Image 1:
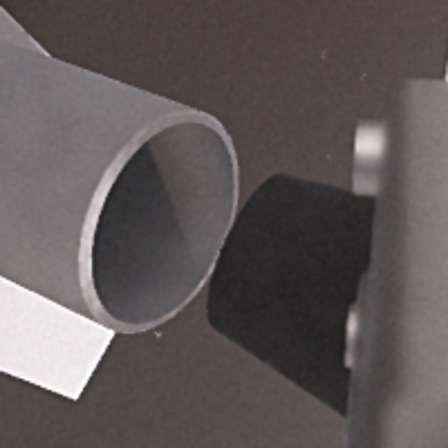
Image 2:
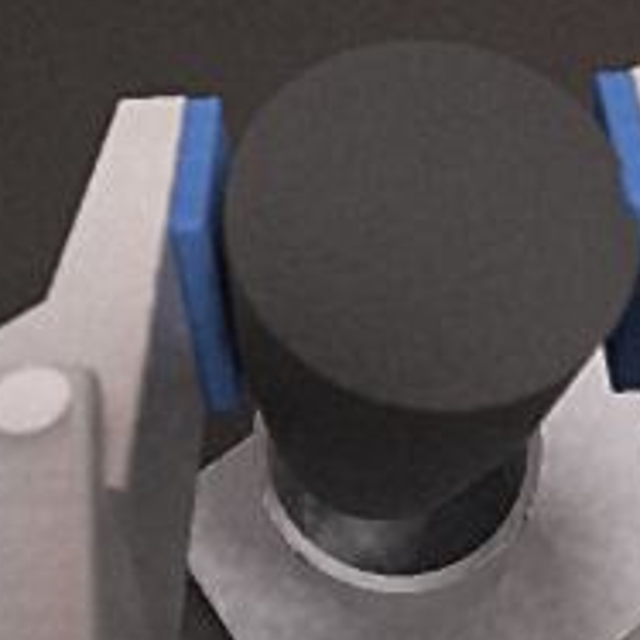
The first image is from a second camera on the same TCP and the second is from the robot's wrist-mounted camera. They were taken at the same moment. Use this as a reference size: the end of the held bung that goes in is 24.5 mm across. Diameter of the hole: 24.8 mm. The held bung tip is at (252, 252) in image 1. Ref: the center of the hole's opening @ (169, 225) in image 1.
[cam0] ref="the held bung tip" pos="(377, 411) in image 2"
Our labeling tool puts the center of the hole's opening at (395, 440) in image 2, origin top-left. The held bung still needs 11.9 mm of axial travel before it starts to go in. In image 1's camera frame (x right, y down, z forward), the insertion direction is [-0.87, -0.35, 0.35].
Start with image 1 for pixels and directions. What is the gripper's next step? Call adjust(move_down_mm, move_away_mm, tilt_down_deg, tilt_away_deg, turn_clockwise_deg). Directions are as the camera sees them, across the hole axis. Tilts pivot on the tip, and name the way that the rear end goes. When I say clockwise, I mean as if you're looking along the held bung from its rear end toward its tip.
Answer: adjust(0.8, 0.8, -1, -10, 0)
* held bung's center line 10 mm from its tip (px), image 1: (333, 288)
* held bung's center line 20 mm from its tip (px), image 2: (402, 320)
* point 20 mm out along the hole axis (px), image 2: (387, 388)
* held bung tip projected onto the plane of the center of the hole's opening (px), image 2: (383, 440)
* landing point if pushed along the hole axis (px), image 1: (168, 217)

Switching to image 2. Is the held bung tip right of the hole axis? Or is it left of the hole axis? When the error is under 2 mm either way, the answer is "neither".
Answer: neither

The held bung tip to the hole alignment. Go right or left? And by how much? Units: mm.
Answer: 1.2 mm right
